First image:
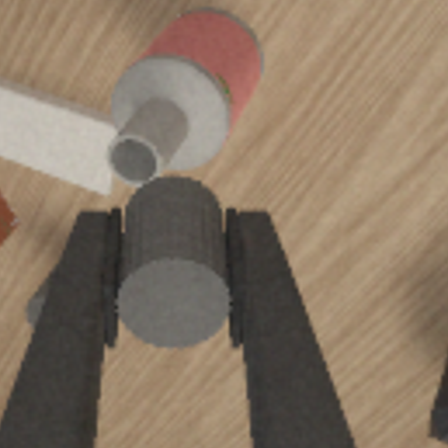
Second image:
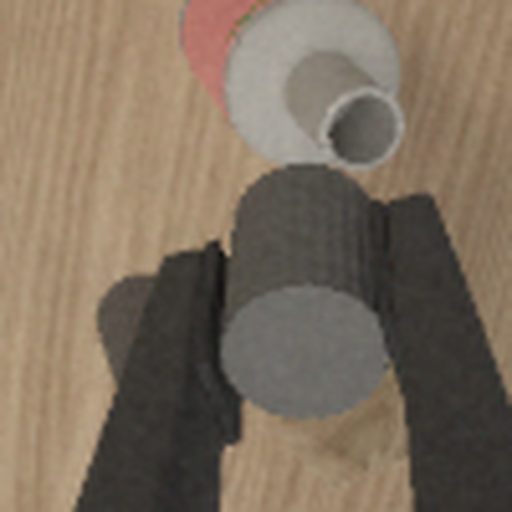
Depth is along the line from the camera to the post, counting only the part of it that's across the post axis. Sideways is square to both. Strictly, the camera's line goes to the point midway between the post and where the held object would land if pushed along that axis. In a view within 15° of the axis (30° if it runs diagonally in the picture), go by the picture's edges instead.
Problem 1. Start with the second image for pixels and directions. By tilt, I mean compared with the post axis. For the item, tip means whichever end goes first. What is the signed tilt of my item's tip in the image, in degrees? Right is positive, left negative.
17.1°
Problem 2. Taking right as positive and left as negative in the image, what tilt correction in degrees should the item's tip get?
-17.1°
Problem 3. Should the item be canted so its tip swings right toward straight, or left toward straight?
Left
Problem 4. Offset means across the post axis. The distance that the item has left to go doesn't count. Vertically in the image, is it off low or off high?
Low
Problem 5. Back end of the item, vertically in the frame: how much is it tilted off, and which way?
6.8°, down
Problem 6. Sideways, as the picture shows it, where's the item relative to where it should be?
Too far left
